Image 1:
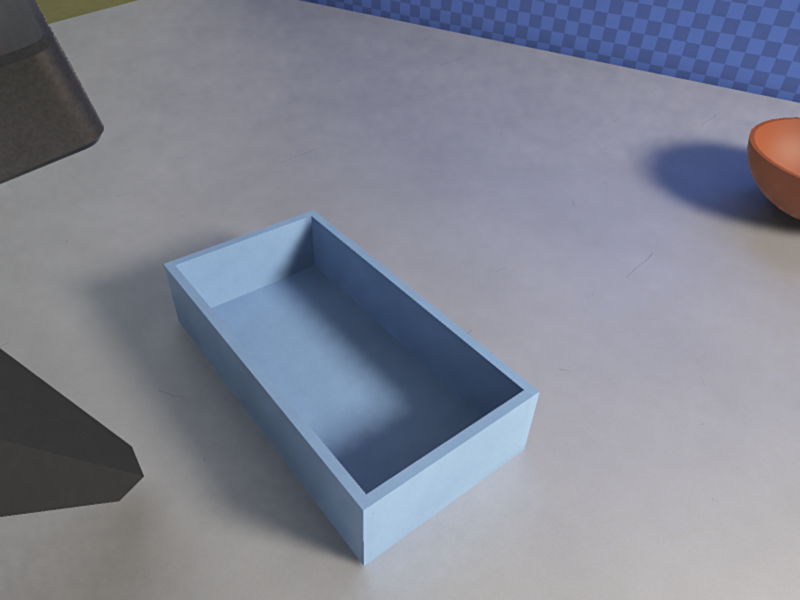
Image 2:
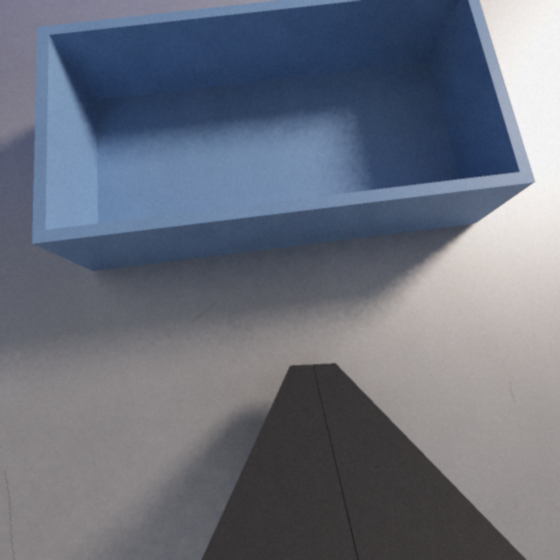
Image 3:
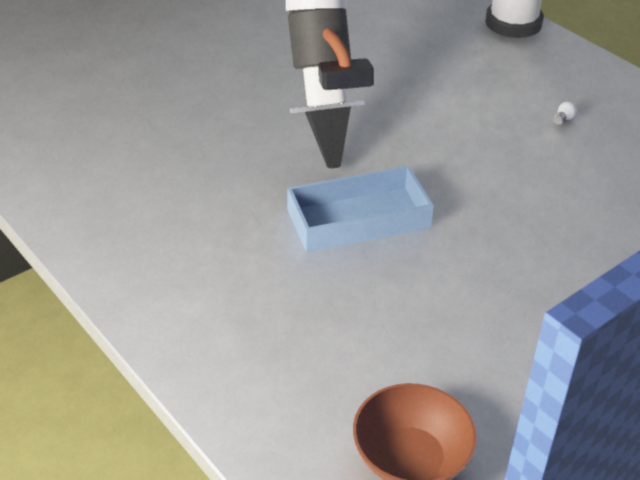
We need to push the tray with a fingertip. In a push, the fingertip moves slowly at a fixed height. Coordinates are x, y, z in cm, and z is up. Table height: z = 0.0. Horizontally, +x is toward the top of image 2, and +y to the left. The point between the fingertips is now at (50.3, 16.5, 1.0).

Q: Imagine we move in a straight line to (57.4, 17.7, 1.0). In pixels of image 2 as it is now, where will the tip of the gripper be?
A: (276, 190)

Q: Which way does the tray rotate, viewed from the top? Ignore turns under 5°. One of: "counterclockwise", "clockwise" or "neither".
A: neither
